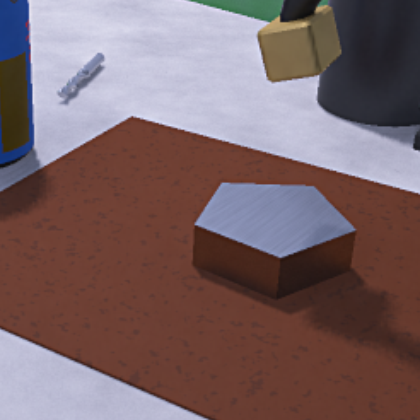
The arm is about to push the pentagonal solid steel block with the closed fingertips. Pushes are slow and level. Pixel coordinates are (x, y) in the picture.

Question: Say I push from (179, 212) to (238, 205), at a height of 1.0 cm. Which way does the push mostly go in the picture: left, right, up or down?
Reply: right

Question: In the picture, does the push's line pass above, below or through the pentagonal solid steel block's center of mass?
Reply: Above it

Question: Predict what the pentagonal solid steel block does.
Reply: It slides, and turns clockwise by about 20° (seen from above).
